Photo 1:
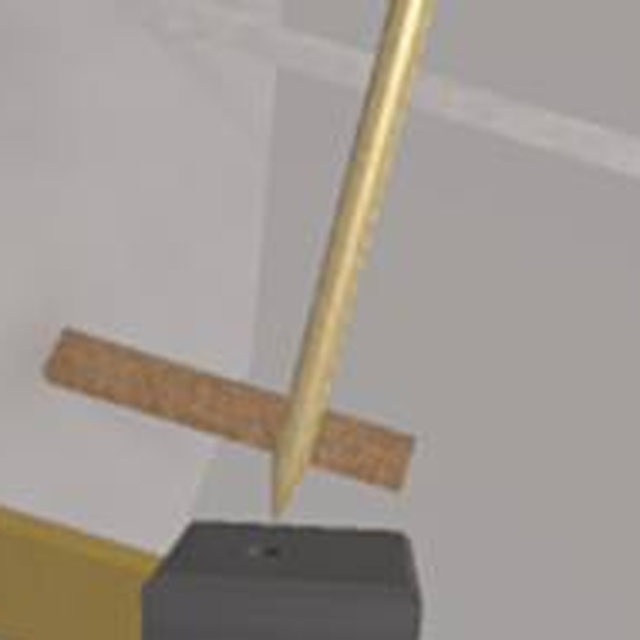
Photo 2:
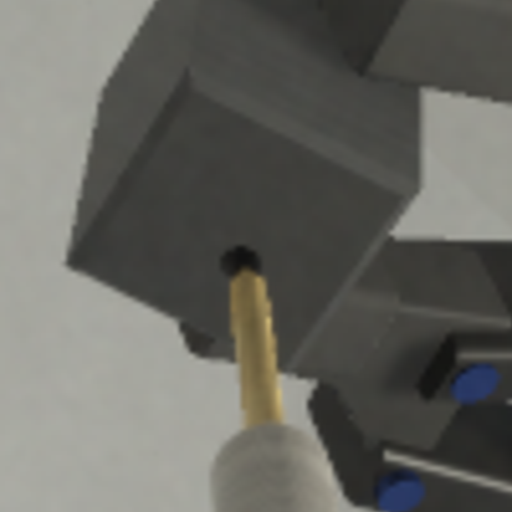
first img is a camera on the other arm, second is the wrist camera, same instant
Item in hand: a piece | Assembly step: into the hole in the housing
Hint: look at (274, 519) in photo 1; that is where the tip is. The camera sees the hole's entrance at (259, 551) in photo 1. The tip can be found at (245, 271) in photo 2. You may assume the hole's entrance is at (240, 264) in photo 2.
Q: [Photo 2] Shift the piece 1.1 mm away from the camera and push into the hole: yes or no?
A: No. Tilt the piece's rear end 4 degrees left and 13 degrees away from the camera, pivoting on its tip. Then make that move, and slide it straight in.
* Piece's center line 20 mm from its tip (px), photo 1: (349, 237)
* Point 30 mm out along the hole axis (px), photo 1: (268, 92)
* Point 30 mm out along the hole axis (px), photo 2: (216, 500)
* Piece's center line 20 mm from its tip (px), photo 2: (257, 371)
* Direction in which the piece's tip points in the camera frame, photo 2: [-0.05, -0.37, 0.93]
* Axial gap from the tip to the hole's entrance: 2.6 mm
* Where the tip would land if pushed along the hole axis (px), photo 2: (247, 253)
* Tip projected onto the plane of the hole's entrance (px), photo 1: (273, 552)
